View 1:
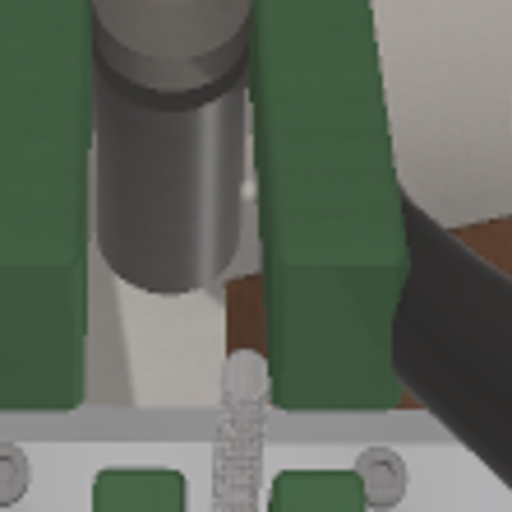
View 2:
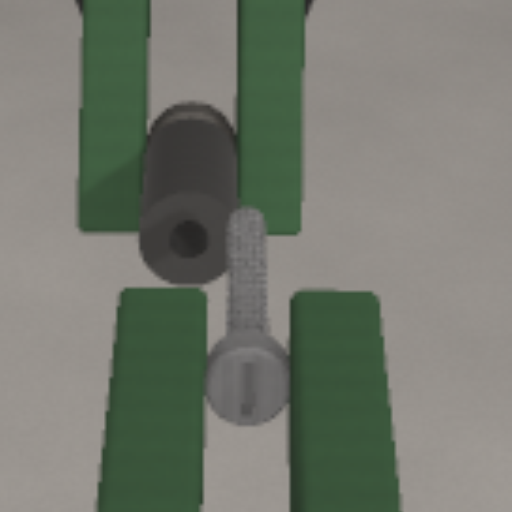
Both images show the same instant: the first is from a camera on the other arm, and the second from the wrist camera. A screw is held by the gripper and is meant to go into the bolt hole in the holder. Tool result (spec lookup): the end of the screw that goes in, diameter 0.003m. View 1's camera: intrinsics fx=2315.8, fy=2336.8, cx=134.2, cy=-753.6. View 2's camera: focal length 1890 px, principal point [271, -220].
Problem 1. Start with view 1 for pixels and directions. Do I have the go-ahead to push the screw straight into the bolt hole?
No. Move the screw 4.8 mm to the left and 4.4 mm further from the camera. Then guide it straight in.
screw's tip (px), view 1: [246, 372]
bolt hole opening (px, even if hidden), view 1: [168, 224]
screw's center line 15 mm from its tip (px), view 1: [234, 496]
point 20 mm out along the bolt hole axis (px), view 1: [165, 402]
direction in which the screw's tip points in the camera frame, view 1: [0.02, -0.80, -0.60]
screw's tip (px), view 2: [246, 223]
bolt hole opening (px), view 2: [189, 239]
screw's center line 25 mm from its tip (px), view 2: [247, 378]
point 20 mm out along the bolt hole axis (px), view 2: [186, 351]
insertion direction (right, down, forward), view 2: [-0.03, -0.17, 0.98]
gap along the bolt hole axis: 7.5 mm
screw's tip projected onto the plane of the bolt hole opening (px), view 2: [244, 187]
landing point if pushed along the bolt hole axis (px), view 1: [249, 303]
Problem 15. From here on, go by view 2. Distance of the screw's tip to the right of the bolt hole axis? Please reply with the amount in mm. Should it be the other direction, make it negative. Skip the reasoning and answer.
4.7
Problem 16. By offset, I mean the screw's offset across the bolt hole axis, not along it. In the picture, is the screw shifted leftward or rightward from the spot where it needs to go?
It's shifted rightward.
